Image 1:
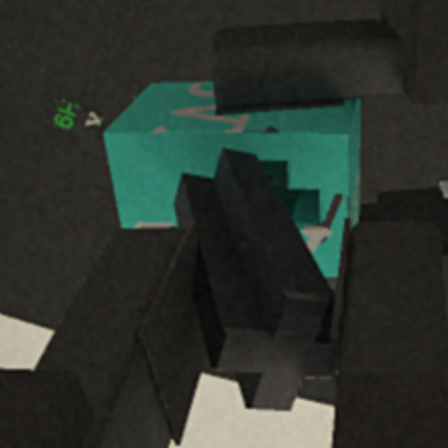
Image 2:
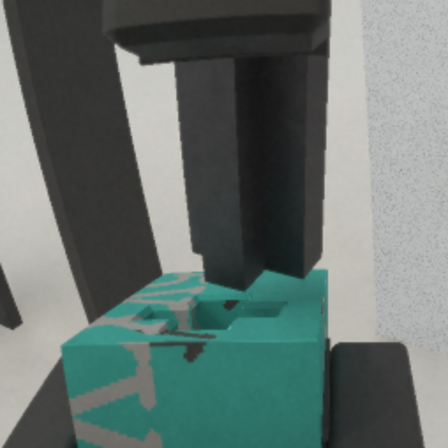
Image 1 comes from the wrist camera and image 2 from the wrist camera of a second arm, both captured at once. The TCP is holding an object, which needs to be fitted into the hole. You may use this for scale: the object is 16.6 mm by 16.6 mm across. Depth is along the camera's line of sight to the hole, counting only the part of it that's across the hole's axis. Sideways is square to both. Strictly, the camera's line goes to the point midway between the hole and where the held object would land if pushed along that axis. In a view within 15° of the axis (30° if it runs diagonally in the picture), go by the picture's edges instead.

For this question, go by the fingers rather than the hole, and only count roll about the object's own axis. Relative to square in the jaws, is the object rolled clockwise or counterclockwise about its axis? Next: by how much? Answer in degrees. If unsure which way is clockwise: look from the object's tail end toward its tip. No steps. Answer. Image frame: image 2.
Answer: 23° clockwise
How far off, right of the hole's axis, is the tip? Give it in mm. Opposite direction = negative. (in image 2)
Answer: 6.3
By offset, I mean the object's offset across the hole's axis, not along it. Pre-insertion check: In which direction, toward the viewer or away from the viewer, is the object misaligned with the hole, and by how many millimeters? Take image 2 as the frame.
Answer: Away from the viewer, 5.0 mm
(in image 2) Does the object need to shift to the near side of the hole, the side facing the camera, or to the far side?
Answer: near
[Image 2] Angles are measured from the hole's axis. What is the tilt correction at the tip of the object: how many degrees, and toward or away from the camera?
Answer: 23° toward the camera
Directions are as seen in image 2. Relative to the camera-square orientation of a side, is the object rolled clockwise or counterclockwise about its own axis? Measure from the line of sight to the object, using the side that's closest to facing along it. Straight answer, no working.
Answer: clockwise
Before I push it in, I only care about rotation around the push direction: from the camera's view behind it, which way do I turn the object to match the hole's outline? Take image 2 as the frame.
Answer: Counterclockwise
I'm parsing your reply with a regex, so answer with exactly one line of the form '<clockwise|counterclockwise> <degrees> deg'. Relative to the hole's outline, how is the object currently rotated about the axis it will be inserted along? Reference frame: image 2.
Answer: clockwise 21 deg
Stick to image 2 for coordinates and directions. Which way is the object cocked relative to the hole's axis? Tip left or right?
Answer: right
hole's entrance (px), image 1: (269, 207)
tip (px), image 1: (225, 195)
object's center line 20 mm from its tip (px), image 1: (247, 254)
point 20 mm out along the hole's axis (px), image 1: (245, 273)
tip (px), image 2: (256, 257)
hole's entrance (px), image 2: (210, 309)
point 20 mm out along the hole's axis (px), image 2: (203, 151)
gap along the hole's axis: 5.7 mm
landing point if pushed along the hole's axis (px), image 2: (257, 298)
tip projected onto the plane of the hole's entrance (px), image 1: (233, 179)
